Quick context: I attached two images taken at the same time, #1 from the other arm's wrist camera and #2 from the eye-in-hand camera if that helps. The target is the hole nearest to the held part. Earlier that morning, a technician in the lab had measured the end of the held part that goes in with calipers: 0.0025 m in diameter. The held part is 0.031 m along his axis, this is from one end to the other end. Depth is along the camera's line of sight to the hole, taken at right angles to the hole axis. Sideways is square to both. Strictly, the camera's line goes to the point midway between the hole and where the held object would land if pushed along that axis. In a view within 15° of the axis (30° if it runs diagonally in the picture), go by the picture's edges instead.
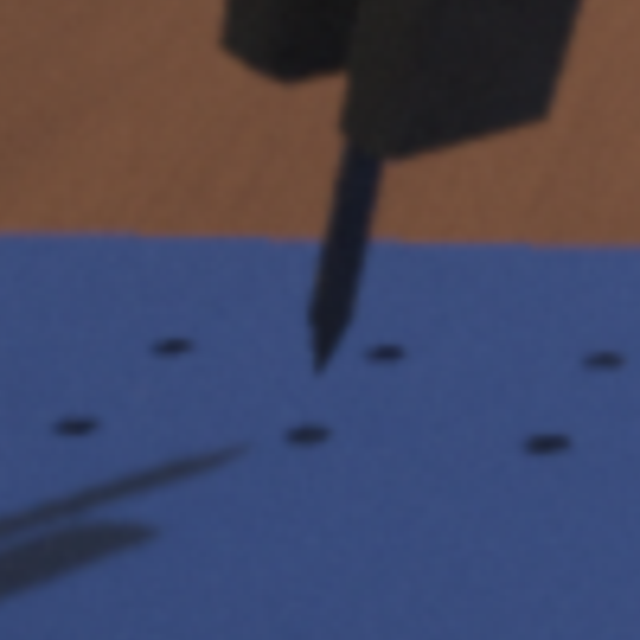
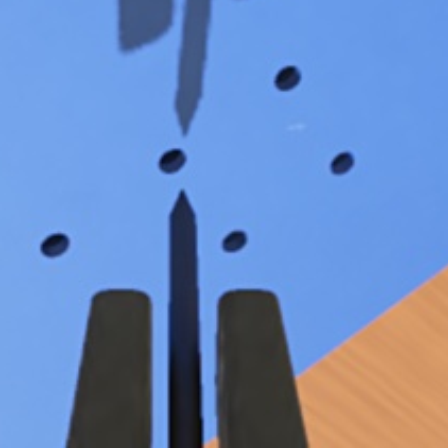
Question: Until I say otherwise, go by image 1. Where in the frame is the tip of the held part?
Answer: x=318, y=373

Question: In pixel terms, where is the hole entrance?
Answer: x=305, y=435

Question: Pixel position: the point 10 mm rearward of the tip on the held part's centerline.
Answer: x=351, y=214

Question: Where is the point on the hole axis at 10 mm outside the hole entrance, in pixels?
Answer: x=295, y=256

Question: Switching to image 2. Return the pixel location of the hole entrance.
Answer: x=172, y=161

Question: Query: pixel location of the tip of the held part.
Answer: x=182, y=190

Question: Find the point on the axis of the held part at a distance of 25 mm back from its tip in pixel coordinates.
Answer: x=185, y=424

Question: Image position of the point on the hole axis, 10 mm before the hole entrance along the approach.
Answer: x=212, y=229

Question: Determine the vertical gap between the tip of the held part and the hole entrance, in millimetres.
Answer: 3.3 mm

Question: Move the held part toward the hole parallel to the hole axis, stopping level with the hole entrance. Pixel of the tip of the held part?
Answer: x=170, y=169

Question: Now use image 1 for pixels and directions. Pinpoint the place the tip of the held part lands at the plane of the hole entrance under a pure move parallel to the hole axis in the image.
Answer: x=321, y=431

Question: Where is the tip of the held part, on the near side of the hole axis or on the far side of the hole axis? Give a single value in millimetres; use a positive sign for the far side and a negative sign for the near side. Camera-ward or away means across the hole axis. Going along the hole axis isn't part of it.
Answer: 0.4

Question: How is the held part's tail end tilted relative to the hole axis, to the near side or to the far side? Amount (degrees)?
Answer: near side, 15°

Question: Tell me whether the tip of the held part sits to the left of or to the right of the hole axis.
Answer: right

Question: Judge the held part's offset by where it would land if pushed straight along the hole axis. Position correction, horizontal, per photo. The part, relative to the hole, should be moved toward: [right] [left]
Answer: Left

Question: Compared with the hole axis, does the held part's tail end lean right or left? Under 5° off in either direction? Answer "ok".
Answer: right

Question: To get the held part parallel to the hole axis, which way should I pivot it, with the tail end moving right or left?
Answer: left

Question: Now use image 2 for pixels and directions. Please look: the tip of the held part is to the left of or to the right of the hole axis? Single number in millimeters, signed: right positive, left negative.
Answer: -0.6
